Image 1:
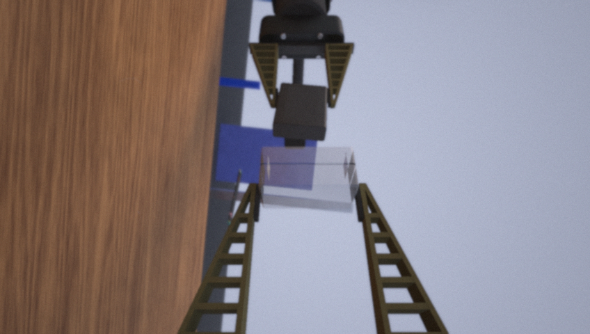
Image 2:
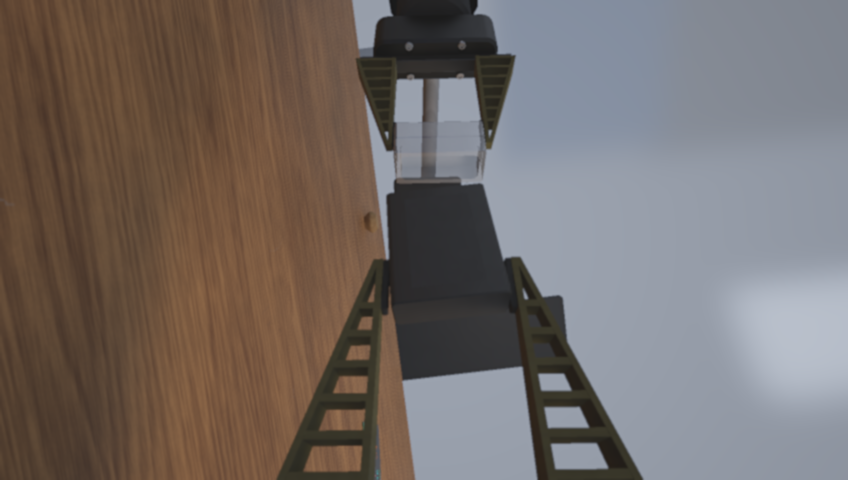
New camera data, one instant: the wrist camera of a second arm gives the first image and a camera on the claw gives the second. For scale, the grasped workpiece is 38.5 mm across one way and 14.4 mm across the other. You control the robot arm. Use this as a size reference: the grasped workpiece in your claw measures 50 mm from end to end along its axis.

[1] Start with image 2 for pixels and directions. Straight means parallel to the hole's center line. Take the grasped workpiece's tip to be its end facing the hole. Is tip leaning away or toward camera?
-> away
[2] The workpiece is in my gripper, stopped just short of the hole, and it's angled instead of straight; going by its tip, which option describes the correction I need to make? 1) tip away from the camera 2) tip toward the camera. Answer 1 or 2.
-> 2
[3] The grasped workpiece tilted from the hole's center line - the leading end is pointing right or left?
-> left
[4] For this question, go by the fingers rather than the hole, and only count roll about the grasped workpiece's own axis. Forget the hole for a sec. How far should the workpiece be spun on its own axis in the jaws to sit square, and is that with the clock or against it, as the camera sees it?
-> 3 degrees with the clock
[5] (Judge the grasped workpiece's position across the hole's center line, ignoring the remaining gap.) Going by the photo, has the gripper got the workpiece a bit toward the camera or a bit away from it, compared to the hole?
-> A bit toward the camera, 28.8 mm.
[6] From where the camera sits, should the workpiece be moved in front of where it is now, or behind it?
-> behind
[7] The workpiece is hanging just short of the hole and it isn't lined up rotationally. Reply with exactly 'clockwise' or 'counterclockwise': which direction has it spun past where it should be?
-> counterclockwise
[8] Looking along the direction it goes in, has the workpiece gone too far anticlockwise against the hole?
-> Yes
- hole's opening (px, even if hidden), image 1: (306, 159)
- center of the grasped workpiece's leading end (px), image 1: (299, 132)
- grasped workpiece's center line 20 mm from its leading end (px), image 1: (301, 114)
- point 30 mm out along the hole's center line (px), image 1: (305, 120)
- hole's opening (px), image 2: (439, 168)
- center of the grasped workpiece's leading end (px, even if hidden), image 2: (435, 200)
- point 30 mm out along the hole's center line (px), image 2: (441, 213)
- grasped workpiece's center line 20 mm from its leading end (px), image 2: (441, 238)
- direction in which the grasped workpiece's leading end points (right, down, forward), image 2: [-0.09, -0.77, 0.63]
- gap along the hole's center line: 46.4 mm
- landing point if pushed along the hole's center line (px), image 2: (433, 124)
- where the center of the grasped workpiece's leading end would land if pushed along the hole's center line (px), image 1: (299, 187)
